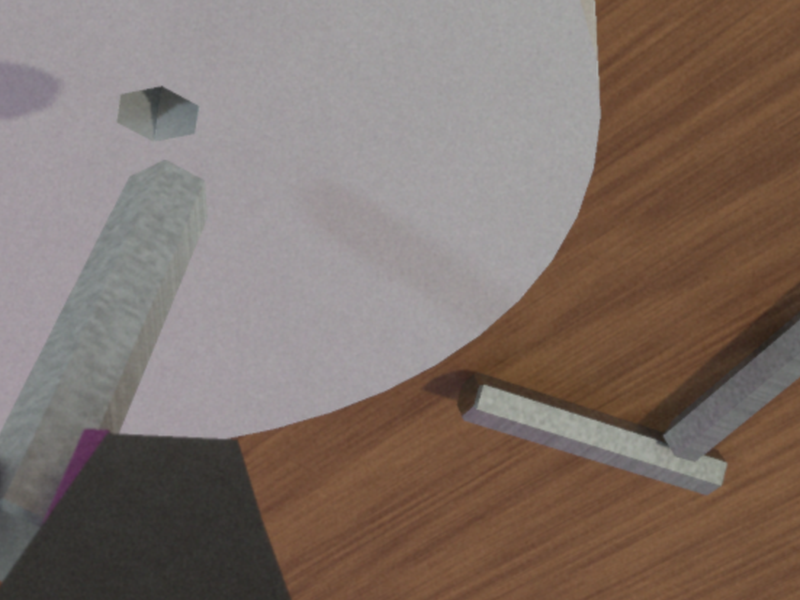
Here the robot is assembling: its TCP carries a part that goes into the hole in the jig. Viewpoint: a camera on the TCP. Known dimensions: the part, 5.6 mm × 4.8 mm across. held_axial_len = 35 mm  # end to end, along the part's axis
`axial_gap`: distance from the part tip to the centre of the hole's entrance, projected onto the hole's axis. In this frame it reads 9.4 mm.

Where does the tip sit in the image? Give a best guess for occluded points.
(169, 194)
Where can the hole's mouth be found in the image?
(157, 114)
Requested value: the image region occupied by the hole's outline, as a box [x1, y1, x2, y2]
[117, 86, 198, 140]
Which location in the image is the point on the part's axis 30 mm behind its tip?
(36, 486)
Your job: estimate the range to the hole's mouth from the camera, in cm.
13.0 cm
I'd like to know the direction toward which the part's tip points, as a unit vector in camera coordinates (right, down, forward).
[0.01, -0.50, 0.87]
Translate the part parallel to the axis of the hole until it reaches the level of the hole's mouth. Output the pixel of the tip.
(184, 85)
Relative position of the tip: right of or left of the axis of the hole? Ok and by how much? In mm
Right, 1.5 mm
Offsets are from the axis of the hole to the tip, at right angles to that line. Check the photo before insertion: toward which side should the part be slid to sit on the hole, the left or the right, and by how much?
The left, 1.5 mm
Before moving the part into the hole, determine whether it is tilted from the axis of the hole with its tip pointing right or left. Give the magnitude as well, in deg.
Right, 9 degrees
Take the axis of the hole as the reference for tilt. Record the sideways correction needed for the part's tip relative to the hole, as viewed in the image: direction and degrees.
Left, 9°
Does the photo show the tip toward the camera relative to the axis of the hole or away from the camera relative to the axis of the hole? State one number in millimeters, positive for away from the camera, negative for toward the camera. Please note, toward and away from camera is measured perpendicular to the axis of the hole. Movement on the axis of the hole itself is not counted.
-3.5
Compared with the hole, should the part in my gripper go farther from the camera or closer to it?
It should go farther from the camera.
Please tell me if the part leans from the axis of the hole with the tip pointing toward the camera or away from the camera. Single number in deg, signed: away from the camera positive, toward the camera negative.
22
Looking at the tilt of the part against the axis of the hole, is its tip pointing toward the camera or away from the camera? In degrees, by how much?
Away, 22 degrees
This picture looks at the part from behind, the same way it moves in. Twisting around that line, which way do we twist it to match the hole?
Clockwise.
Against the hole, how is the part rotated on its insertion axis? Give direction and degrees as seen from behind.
Anticlockwise 13°
